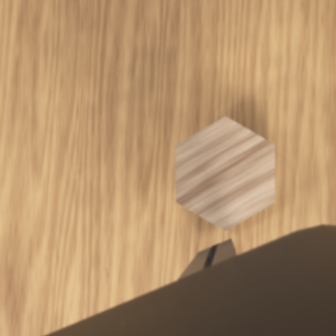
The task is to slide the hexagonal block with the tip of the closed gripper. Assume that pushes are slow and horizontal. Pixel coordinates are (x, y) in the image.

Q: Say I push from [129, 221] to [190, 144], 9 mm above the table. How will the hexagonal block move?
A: It slides, and turns clockwise by about 25° (seen from above).
